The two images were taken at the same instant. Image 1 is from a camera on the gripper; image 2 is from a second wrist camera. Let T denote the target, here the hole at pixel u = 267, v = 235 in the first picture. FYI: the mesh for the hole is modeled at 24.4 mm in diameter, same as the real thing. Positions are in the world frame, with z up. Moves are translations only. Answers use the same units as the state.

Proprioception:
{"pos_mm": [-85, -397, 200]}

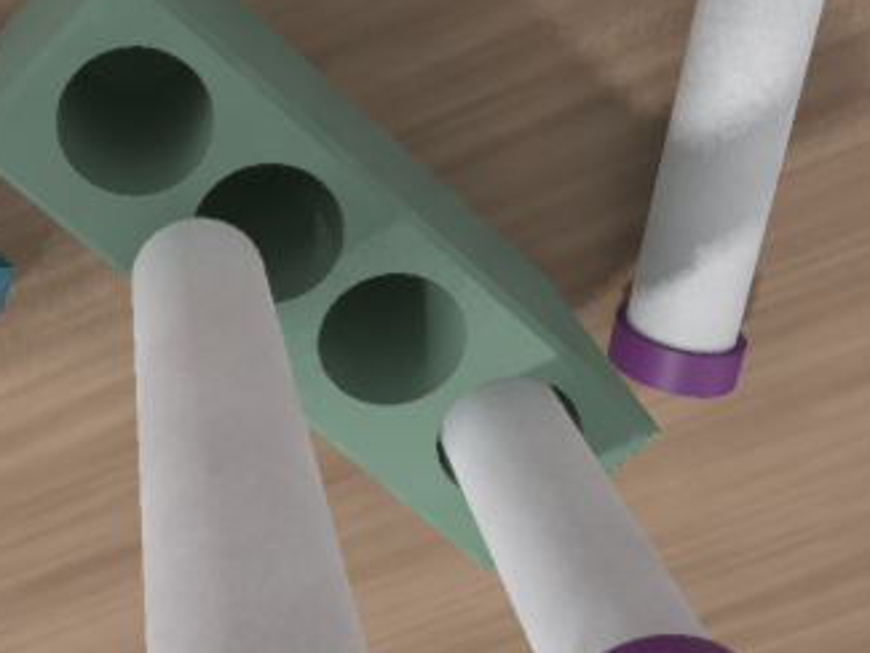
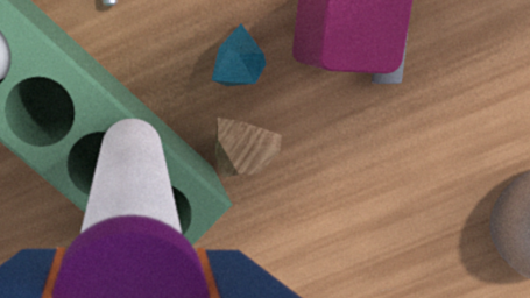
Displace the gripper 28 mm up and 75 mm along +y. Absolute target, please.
[-85, -322, 228]
